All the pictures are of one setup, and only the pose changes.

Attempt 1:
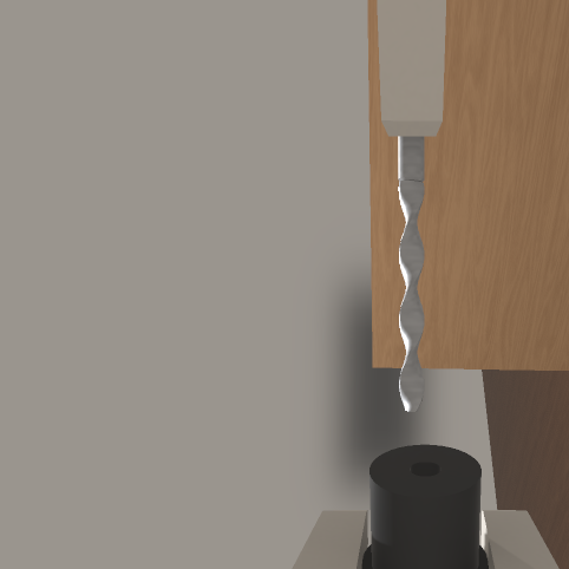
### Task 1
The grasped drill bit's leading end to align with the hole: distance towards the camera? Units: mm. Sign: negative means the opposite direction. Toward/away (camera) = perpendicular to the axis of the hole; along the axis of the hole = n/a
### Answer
-0.2
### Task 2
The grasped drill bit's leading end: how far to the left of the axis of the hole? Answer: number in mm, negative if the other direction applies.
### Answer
1.8
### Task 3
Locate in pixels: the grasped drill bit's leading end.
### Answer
(411, 410)
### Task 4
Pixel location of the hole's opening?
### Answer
(425, 469)
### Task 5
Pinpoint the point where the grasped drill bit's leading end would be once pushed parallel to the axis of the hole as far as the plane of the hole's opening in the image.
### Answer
(412, 469)

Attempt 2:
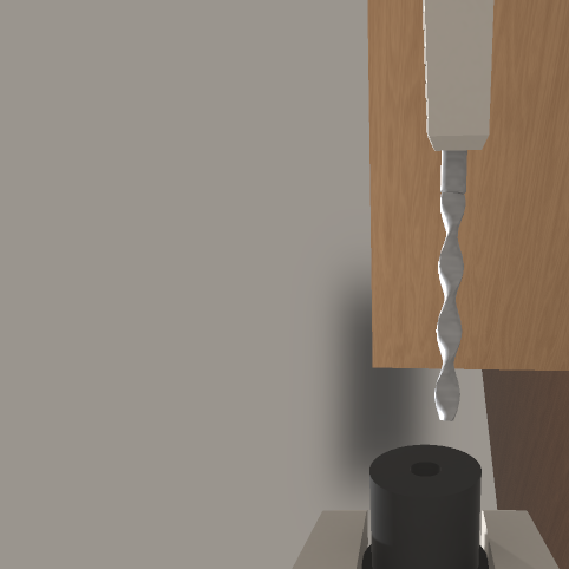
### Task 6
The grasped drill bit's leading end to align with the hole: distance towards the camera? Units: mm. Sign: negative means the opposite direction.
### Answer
-0.2
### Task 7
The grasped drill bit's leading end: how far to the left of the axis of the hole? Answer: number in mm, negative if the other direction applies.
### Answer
-2.7
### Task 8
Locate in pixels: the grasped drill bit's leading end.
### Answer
(446, 420)
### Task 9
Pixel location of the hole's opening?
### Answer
(425, 469)
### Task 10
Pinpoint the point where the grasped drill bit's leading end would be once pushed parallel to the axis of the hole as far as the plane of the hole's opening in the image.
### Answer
(445, 470)

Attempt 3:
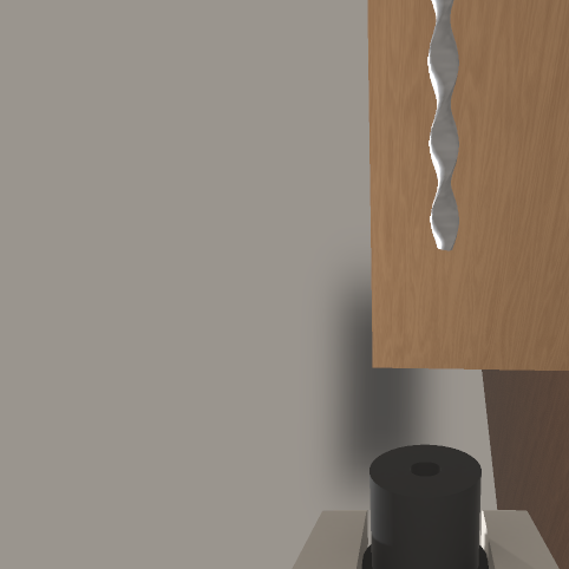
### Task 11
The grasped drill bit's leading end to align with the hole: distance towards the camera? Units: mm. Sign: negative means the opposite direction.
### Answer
-1.4
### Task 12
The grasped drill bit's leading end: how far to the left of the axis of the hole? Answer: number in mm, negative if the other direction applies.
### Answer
-2.2
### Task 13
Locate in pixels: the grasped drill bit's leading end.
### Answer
(444, 248)
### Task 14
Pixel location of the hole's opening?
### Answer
(425, 469)
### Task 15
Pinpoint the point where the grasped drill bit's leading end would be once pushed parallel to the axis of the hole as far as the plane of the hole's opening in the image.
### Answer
(442, 474)
